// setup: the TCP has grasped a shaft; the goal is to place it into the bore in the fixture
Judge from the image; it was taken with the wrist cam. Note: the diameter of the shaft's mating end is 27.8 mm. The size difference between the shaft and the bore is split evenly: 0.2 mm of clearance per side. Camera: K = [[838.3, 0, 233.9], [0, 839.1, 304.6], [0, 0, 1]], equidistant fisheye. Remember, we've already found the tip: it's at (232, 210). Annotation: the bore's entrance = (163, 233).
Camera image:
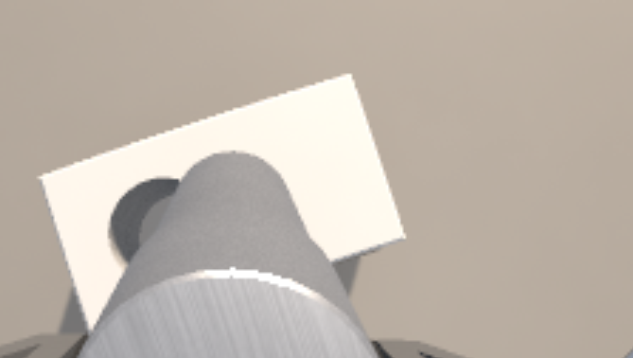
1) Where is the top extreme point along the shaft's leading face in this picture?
(232, 151)
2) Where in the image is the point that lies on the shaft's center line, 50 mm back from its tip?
(231, 256)
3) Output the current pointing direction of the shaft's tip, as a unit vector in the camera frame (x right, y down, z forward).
[0.00, -0.27, 0.96]
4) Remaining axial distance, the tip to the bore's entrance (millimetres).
Can't tell exactly when looking along the axis: probably 7 to 29 mm. A side view would help.
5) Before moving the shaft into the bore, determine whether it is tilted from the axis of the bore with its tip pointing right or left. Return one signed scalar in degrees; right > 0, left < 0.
-1.0
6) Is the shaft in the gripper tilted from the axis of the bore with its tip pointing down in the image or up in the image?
up
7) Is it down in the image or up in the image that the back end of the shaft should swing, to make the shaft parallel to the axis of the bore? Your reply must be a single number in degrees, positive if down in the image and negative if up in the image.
-12.0
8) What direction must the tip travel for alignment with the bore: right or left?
left
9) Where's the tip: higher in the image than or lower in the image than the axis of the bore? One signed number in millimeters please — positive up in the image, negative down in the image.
4.9
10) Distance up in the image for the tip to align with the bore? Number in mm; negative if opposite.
-4.9
